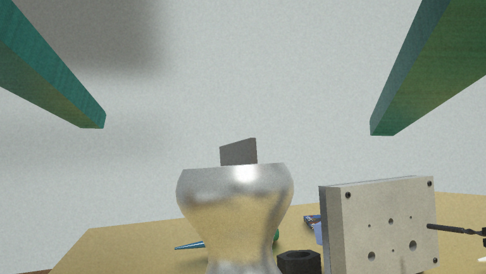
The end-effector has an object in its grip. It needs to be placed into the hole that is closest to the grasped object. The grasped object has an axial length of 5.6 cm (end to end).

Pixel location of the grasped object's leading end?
(427, 225)
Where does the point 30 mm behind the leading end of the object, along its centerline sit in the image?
(471, 231)
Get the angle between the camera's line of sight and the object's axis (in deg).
52°
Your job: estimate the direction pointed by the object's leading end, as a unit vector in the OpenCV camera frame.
[-0.50, 0.05, 0.86]
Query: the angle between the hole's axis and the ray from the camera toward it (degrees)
47°
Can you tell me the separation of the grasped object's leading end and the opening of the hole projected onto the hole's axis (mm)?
25 mm
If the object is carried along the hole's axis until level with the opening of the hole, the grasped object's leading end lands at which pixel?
(397, 221)
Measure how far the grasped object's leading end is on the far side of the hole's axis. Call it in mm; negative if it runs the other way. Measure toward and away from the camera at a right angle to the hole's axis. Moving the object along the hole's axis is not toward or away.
+7
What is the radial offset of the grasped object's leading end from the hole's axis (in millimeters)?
7 mm
